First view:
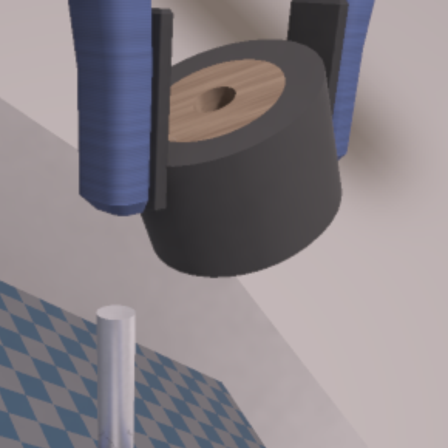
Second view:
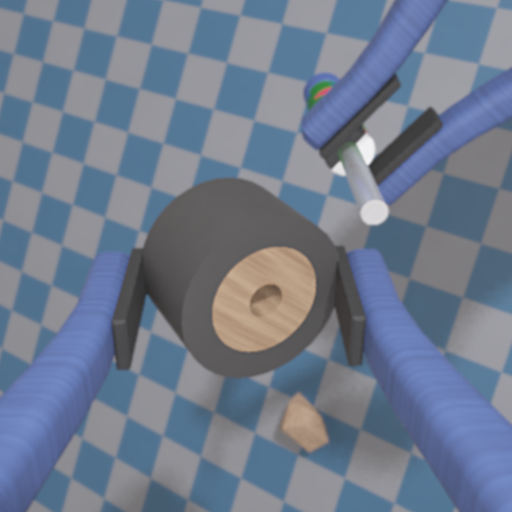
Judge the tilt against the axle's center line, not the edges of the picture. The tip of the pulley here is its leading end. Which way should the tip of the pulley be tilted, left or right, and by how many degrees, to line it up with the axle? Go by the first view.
Left, 17 degrees

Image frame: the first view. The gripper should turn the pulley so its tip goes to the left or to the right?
So the tip goes to the left.

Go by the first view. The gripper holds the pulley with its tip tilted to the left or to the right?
The tip is tilted to the right.

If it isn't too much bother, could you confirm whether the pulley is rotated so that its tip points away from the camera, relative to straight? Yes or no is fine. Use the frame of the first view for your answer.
Yes

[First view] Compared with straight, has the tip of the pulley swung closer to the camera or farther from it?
farther

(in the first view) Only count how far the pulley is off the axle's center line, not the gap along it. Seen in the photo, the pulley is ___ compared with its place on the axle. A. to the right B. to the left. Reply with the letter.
A

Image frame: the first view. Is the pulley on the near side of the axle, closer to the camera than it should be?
No

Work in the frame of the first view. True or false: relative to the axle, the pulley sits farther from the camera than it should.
True

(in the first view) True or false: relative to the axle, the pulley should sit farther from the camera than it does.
False
